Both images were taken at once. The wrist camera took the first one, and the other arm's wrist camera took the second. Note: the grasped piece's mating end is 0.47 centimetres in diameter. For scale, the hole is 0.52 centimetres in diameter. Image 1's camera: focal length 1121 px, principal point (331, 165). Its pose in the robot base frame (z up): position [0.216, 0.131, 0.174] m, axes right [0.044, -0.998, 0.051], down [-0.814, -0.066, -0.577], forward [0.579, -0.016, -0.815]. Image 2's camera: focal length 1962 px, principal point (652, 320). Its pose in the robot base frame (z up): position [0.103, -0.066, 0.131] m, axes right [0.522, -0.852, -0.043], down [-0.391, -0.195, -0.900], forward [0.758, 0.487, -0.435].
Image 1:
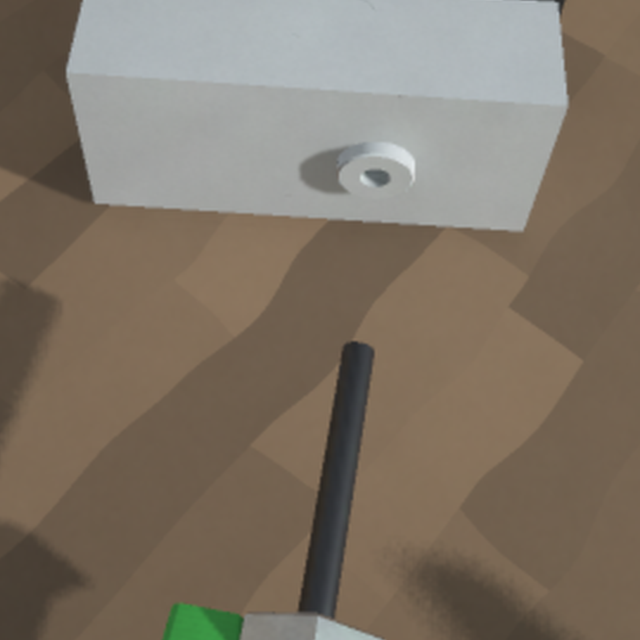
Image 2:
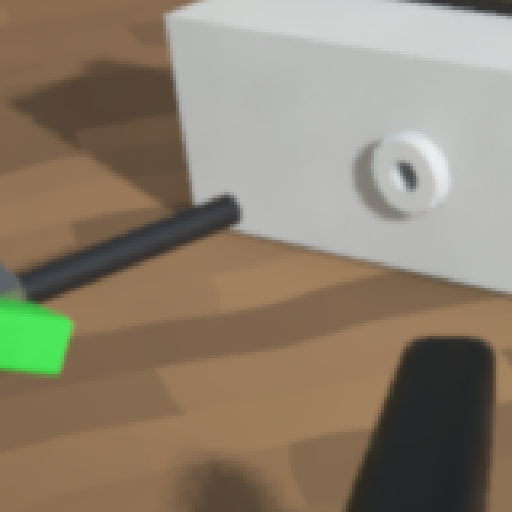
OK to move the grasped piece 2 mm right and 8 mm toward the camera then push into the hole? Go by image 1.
No. That move goes the wrong way. Tilt the grasped piece's rear end 6.4° right, pivoting on its tip. Move the grasped piece 2 mm right and 8 mm away from the camera. Then slide it straight in.
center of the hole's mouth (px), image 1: (375, 178)
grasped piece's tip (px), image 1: (358, 349)
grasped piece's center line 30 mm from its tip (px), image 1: (325, 555)
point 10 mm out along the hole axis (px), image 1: (374, 228)
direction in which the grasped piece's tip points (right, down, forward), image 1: [0.16, -0.79, 0.60]
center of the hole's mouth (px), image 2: (404, 176)
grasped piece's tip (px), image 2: (230, 209)
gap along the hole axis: 36 mm
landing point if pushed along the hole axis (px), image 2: (388, 129)
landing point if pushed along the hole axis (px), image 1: (365, 151)
